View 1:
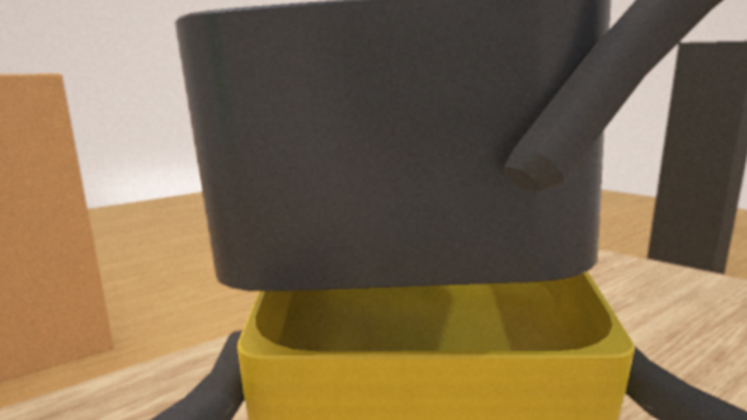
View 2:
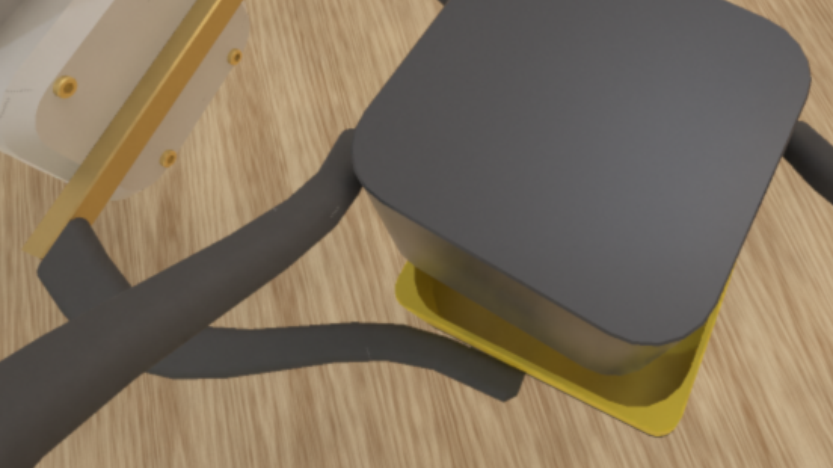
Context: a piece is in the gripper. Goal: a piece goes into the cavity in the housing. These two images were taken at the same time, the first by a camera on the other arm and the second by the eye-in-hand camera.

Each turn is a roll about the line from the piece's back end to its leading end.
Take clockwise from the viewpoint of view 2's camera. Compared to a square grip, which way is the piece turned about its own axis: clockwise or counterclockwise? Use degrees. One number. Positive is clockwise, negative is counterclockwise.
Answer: +31

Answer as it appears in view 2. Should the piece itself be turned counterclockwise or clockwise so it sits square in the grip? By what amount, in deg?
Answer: 31° counterclockwise

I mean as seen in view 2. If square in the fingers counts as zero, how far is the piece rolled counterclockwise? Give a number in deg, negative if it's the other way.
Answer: -31

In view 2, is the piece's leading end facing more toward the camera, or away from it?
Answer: Away

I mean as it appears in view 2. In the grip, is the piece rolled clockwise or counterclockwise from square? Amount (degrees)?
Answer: 31° clockwise
